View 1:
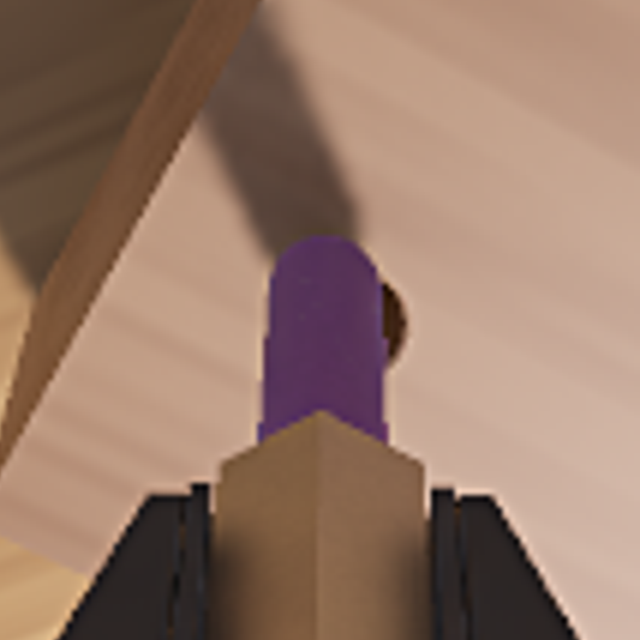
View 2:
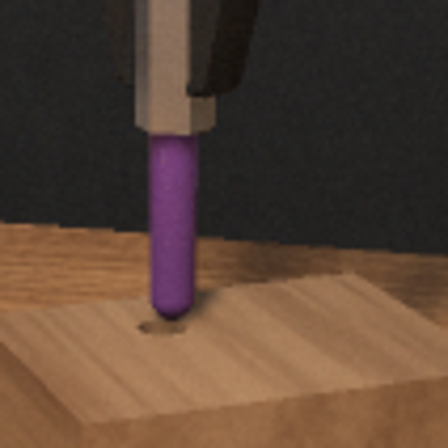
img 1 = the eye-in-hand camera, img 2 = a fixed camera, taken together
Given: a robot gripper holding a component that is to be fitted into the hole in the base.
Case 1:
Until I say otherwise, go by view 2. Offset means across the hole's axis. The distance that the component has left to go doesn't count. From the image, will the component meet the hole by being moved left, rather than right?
Yes
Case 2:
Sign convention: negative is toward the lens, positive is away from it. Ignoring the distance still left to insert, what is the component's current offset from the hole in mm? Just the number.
4.7
